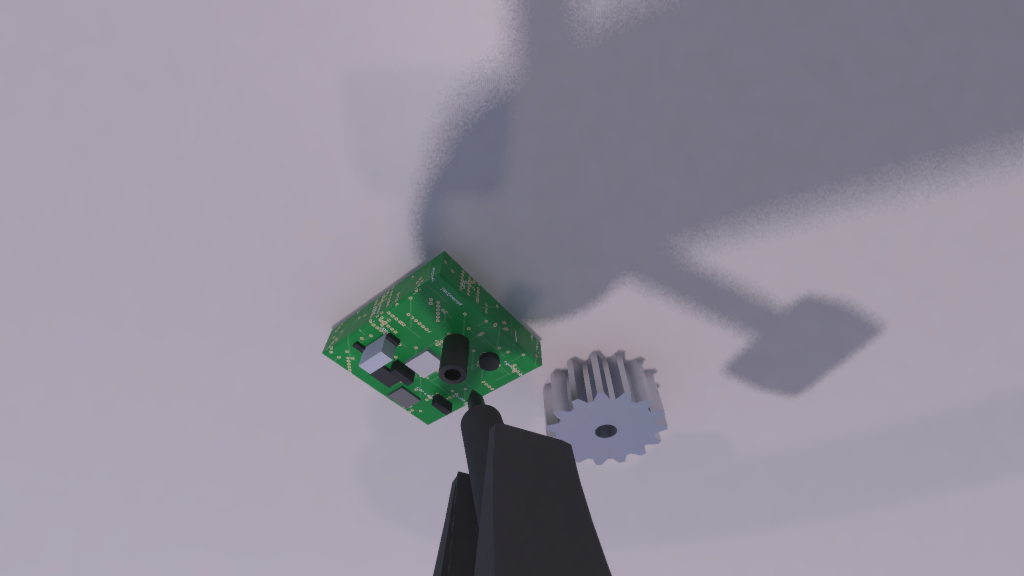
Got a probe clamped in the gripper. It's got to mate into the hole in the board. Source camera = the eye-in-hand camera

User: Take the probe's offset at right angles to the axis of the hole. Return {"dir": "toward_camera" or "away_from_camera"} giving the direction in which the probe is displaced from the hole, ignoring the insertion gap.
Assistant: {"dir": "away_from_camera"}
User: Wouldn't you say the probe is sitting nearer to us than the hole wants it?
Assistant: No
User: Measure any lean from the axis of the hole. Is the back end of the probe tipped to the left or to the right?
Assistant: right
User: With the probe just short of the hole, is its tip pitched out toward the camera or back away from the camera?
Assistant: Back away from the camera
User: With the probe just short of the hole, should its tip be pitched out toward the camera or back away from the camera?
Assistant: Out toward the camera
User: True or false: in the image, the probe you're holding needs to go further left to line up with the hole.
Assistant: True
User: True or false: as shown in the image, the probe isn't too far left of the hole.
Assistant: True
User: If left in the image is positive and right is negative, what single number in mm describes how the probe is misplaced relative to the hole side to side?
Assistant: -6.8 mm
